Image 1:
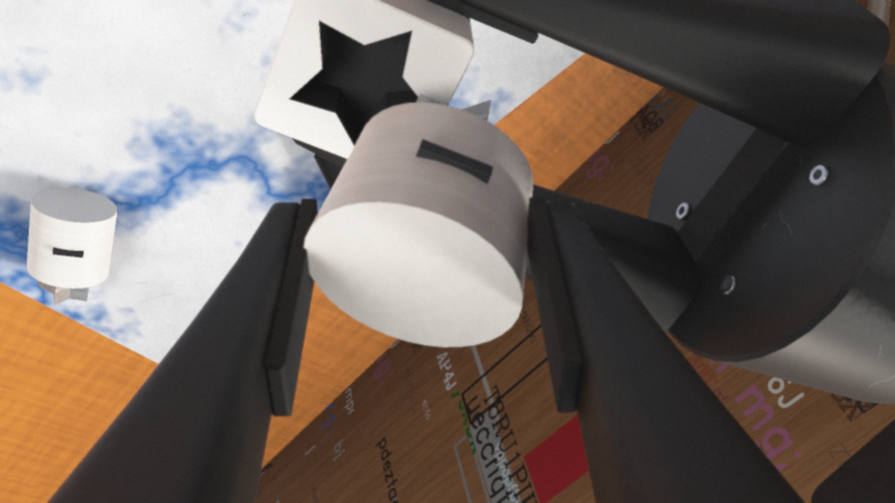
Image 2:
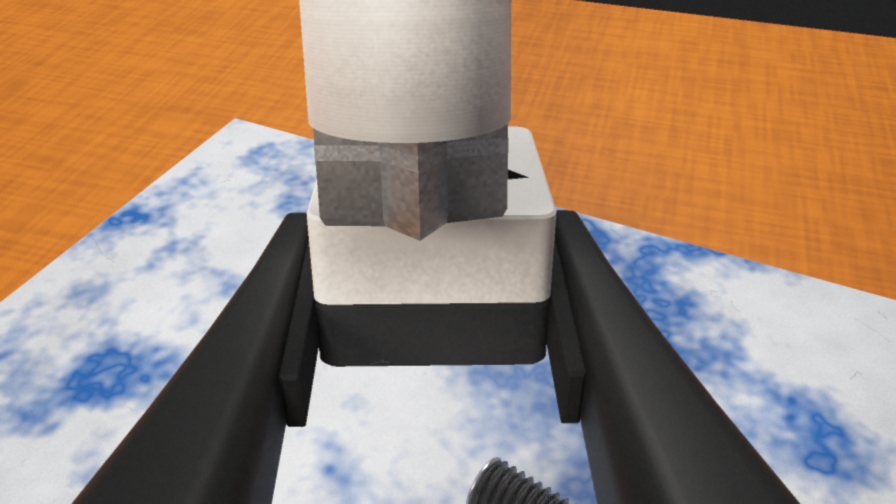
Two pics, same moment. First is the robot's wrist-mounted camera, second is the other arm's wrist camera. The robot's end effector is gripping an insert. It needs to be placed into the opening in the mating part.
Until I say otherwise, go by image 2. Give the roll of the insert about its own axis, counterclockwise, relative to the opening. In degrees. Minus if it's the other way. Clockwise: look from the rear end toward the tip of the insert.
+5

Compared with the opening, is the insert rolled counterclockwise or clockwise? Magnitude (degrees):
Counterclockwise, 5 deg

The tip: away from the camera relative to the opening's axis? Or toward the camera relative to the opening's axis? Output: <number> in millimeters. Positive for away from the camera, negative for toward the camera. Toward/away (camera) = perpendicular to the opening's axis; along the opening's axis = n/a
-20.5

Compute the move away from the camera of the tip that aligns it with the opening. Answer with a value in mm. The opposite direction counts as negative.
+20.5

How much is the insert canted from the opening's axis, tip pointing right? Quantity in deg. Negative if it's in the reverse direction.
+1

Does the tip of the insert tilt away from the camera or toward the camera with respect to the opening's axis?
Toward

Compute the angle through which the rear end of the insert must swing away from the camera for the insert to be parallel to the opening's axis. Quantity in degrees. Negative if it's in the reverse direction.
-10

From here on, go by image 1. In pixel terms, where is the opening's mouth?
(361, 84)

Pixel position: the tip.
(454, 140)

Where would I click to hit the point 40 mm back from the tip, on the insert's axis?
(422, 247)

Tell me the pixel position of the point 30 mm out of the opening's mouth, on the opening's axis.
(351, 162)

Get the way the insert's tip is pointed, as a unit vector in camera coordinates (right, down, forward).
[0.13, -0.53, 0.84]

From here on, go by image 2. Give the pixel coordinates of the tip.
(412, 213)

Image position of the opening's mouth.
(431, 166)

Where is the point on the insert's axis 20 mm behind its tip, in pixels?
(406, 44)

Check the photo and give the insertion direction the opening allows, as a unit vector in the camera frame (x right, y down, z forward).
[0.00, 0.88, 0.48]

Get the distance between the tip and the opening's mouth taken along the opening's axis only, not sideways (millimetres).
2.3 mm

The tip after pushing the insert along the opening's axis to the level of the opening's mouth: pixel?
(413, 230)

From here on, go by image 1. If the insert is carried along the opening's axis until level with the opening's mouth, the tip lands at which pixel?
(453, 134)
